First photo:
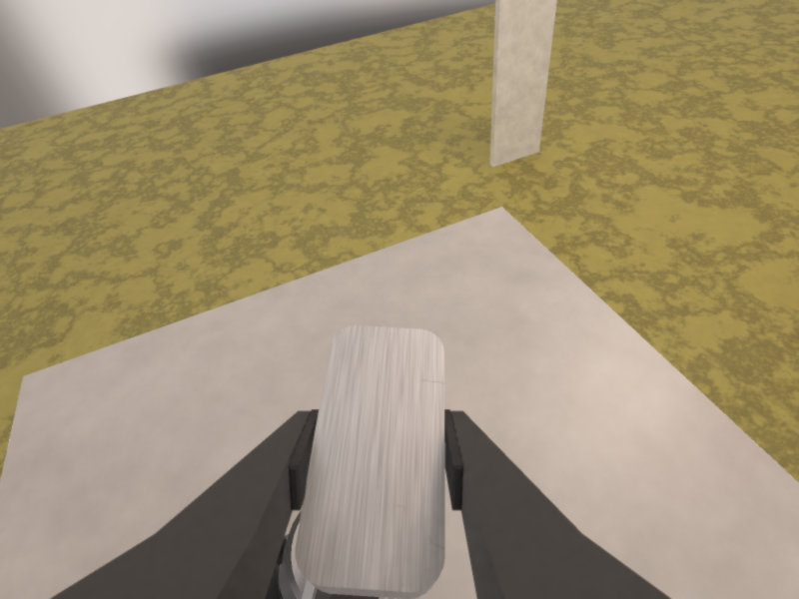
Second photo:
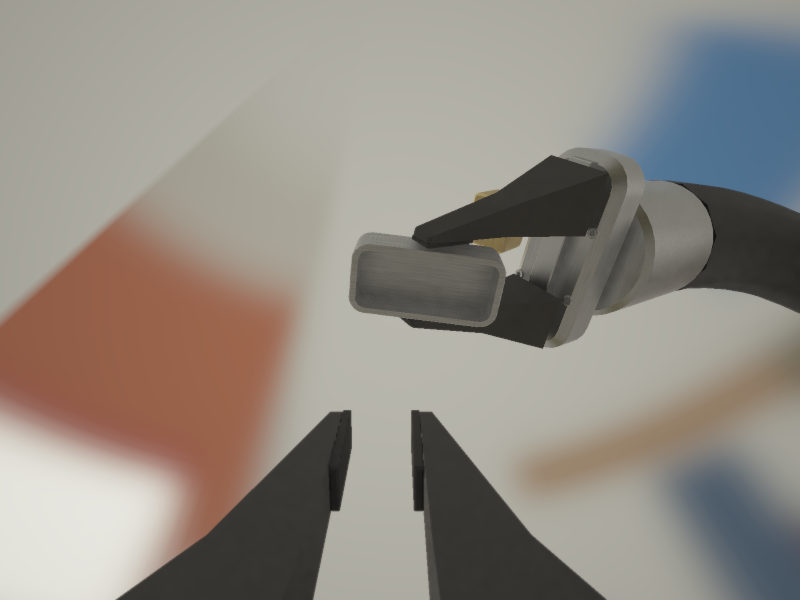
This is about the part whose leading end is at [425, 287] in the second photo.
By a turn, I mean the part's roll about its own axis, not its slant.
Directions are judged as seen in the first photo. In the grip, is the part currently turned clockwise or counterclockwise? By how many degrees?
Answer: Clockwise, 3°
